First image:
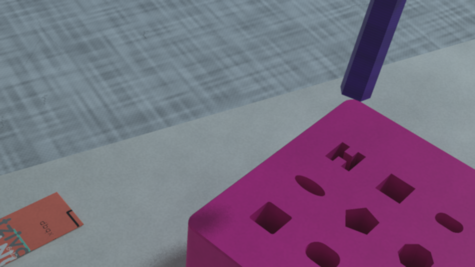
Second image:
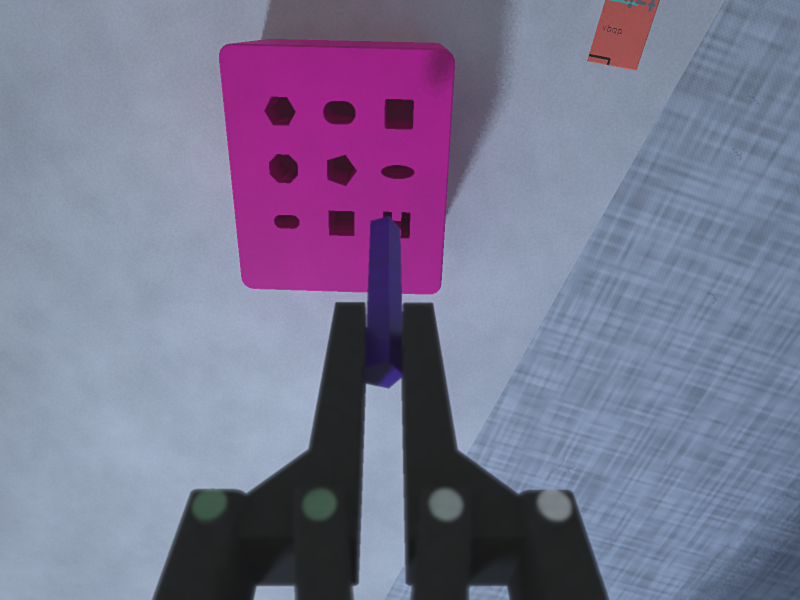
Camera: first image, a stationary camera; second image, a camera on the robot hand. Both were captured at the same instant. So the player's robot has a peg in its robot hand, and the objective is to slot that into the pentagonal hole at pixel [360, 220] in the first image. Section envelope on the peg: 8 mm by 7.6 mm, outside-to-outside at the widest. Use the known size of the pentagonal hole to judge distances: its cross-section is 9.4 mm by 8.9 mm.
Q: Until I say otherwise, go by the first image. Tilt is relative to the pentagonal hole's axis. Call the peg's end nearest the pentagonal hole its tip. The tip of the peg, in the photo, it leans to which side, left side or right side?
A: left
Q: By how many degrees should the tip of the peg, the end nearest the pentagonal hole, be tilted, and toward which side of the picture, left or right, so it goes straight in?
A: 5° to the right
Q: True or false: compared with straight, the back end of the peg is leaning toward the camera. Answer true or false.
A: false
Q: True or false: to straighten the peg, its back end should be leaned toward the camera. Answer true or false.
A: true
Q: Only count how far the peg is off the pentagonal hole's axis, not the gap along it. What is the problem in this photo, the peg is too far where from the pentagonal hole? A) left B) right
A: A
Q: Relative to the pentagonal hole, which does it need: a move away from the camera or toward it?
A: toward
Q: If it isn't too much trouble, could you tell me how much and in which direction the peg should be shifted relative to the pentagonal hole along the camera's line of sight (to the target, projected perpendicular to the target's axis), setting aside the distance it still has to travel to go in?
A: 13.0 mm toward the camera
